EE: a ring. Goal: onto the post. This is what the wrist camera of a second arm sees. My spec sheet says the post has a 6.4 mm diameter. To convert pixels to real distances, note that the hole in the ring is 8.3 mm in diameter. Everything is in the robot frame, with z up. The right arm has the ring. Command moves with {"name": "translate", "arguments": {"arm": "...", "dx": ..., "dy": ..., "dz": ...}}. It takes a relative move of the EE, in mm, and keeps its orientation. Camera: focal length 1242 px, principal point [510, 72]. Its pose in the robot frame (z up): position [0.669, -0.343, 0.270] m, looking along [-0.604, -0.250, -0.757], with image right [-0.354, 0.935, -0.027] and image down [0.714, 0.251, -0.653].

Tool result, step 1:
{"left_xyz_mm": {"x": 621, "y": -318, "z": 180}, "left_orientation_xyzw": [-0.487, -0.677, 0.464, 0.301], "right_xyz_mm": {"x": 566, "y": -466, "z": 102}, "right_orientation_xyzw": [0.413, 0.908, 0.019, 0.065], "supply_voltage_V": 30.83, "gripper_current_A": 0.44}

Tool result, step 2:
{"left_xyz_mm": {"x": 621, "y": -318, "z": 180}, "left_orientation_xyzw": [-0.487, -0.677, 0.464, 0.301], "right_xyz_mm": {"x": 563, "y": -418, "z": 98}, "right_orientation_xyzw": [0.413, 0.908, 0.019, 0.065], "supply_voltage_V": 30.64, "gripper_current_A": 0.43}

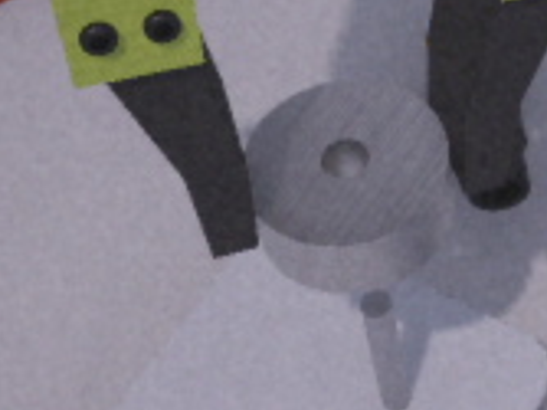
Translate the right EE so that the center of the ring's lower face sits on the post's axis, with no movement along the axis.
{"name": "translate", "arguments": {"arm": "right", "dx": -1, "dy": 0, "dz": 0}}
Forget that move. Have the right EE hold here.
{"name": "translate", "arguments": {"arm": "right", "dx": 0, "dy": 0, "dz": 0}}
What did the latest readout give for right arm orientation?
[0.413, 0.908, 0.019, 0.065]
